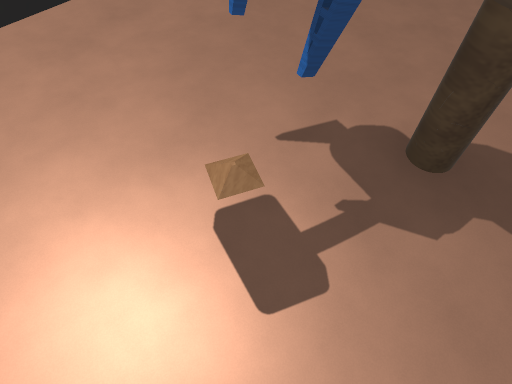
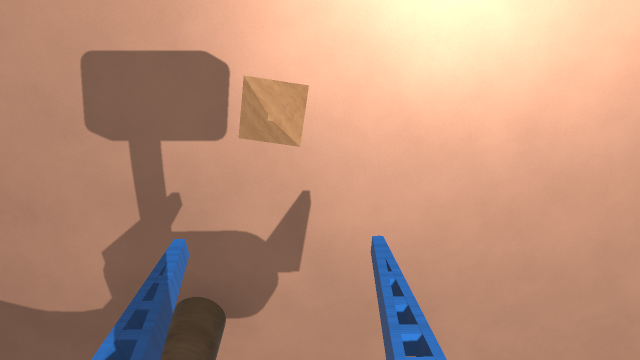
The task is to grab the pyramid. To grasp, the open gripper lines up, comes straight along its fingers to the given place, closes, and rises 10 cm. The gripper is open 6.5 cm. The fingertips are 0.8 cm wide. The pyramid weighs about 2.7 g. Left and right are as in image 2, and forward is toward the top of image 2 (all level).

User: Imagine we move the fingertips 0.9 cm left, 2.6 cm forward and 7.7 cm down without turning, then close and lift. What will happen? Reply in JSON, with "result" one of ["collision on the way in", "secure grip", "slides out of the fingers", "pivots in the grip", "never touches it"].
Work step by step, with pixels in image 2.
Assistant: Open fingertips: (204, 119) and (335, 118)
Their height above the table: 0.6 cm
Way in: clear.
The fingers overlap it by 0.5 cm from their tips.
They meet a corner or a slope.
That's too steep for friction to hold.
Answer: {"result": "slides out of the fingers"}

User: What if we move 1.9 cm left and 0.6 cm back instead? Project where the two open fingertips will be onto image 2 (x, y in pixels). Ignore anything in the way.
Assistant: (136, 261) and (318, 258)

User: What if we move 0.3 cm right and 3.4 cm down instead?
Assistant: (215, 204) and (367, 201)

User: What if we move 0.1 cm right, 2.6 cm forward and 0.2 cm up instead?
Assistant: (178, 182) and (378, 179)

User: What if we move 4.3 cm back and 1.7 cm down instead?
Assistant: (210, 311) and (361, 309)
